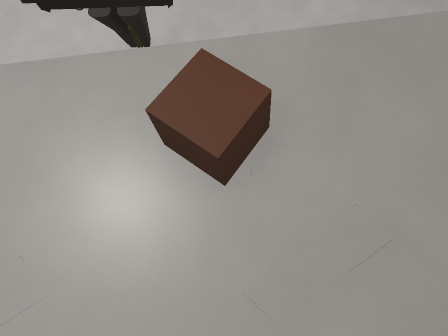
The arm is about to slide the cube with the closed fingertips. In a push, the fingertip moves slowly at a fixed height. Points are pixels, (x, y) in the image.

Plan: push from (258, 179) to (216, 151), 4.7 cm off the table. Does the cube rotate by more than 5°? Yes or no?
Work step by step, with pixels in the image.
In the image, it goes mostly left.
The center of mass is at (213, 119). Projected to the push's height, it's at (211, 108).
The push's line passes below the center of mass.
Pushing left, below the center of mass, turns it clockwise.
Answer: Yes
